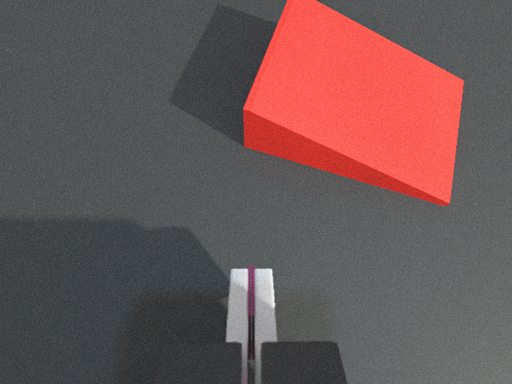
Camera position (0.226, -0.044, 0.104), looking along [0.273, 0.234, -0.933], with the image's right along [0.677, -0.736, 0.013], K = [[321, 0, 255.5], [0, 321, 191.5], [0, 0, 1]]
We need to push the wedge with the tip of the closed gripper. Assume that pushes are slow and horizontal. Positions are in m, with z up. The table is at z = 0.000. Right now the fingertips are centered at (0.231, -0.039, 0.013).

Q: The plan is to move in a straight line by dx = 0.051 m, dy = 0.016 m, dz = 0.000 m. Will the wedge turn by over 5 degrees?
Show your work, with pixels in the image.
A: The push goes from (251, 288) to (320, 135).
In the image, it goes mostly up.
The center of mass is at (338, 95). Projected to the push's height, it's at (342, 85).
The push's line passes through the center of mass.
Pushing up, through the center of mass, slides it with almost no turn.
Answer: No

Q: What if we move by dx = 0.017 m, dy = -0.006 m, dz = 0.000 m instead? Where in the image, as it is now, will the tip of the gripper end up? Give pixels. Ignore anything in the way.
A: (307, 259)

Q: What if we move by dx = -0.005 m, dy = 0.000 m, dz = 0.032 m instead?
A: (233, 294)

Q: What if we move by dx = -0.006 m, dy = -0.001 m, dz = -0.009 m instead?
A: (238, 308)

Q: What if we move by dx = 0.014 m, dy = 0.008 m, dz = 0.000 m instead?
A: (265, 232)
